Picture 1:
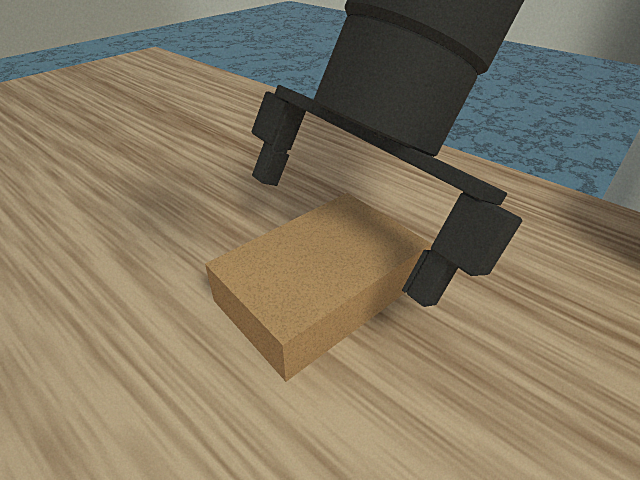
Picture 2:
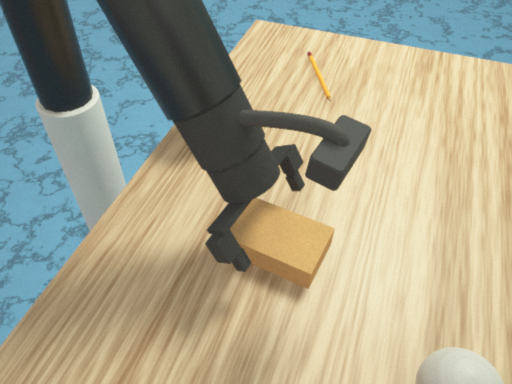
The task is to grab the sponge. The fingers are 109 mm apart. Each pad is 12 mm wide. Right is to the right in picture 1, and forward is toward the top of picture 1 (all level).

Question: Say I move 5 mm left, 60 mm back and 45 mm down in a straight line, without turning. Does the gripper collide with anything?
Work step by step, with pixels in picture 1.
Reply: Path of the gripper's tip: [328, 229] to [318, 382]
Height above the table: 40 mm to -5 mm
After 41 mm, a finger hits the sponge at [281, 225].
Answer: Yes.
